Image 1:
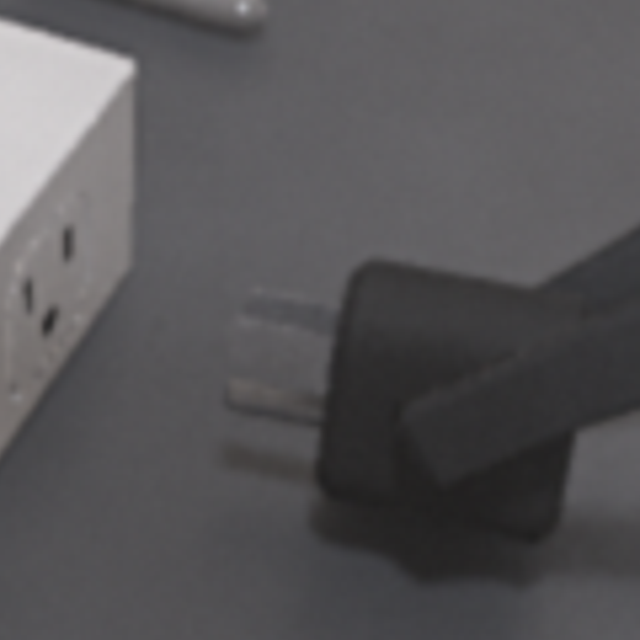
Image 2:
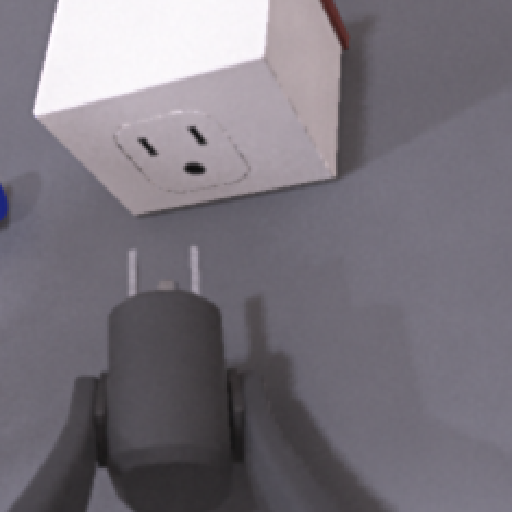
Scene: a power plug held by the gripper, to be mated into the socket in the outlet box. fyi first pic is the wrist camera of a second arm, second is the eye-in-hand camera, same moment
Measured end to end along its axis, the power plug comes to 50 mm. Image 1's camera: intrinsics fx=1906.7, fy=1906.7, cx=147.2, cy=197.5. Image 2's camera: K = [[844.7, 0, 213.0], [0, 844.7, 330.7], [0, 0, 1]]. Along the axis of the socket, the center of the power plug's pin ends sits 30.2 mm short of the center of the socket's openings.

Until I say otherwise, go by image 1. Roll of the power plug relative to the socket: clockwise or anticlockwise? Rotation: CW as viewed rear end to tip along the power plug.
Clockwise

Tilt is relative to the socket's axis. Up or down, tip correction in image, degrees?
Up 8°

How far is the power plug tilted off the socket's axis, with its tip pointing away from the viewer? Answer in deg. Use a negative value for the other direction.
-6

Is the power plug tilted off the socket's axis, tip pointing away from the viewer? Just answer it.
No
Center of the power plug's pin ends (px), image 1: (233, 355)
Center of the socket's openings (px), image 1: (49, 294)
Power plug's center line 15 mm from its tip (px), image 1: (334, 375)
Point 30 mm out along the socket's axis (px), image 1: (231, 358)
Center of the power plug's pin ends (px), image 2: (166, 268)
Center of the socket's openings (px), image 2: (183, 154)
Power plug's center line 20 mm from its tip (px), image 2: (168, 351)
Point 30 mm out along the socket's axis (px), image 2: (167, 269)
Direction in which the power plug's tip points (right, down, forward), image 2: [-0.05, -0.87, 0.49]
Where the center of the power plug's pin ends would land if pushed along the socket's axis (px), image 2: (181, 152)
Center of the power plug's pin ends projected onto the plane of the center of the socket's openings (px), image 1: (48, 290)
